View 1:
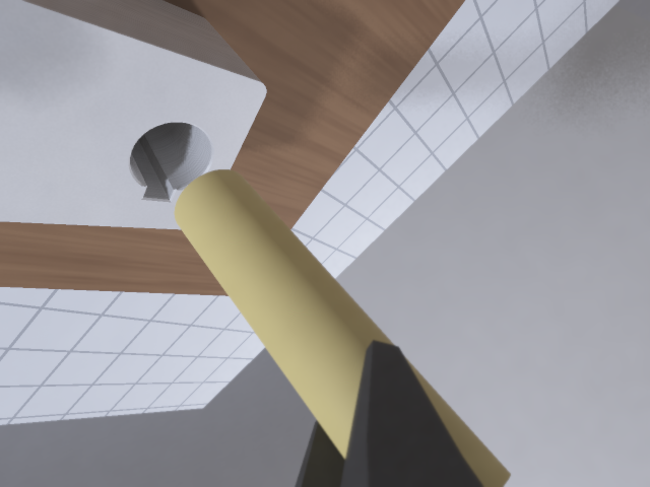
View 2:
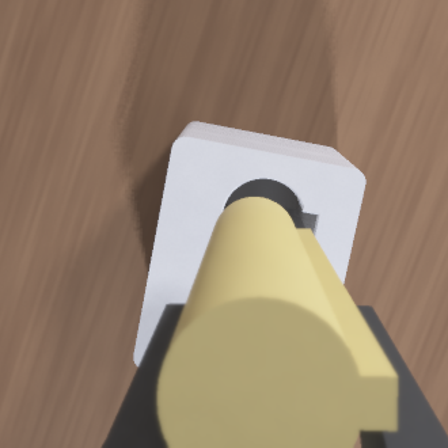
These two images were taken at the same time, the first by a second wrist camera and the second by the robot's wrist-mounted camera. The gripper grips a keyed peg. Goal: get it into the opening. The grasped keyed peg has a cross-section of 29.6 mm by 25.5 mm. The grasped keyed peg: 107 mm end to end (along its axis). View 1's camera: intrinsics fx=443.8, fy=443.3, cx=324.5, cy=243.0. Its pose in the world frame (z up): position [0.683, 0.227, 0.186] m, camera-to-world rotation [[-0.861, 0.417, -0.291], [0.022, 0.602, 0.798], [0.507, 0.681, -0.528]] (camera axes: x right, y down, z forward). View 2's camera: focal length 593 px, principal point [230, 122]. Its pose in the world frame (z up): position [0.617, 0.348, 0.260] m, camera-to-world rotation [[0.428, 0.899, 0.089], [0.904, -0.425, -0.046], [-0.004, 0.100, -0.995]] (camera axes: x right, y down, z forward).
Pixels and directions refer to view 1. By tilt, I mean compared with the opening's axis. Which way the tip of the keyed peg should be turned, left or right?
It should be turned to the right.
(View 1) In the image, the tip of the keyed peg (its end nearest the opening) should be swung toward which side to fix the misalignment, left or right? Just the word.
right
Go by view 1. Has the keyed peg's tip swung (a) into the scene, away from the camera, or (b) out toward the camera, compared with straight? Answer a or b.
b
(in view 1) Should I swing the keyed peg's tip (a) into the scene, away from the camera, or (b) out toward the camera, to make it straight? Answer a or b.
a
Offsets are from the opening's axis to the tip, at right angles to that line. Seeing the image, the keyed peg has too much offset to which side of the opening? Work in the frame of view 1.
The right
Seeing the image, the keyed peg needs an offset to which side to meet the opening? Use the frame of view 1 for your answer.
The left
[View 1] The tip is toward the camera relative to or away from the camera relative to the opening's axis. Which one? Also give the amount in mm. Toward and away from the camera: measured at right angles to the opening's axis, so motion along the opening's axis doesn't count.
2.4 mm toward
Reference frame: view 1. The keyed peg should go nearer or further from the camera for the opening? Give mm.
Further, 2.4 mm.
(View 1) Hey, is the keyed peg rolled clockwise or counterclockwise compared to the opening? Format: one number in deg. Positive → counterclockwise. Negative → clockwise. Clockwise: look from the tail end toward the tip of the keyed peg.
10
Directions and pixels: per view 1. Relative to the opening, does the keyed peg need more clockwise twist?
Yes.
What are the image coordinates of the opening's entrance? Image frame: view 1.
[173, 159]
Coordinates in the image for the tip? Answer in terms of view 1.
[212, 202]
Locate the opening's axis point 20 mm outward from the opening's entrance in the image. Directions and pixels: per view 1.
[193, 193]
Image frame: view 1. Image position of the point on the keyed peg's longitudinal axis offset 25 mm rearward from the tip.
[253, 254]
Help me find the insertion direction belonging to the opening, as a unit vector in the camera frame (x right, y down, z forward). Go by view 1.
[-0.51, -0.68, 0.53]
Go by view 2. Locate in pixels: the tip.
[254, 238]
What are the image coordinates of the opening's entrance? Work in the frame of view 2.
[263, 219]
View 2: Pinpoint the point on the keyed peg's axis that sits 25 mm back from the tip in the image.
[255, 256]
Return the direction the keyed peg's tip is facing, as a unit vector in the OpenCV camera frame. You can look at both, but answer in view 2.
[0.03, 0.01, 1.00]
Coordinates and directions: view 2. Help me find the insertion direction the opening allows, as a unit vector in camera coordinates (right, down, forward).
[0.00, -0.10, 0.99]
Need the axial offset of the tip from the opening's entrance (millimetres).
30.0
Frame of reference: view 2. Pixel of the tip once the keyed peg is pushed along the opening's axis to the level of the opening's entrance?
[251, 213]
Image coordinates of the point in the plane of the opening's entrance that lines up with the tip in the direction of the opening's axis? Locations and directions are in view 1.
[180, 149]
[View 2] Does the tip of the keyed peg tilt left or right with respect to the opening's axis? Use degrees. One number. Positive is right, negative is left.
2
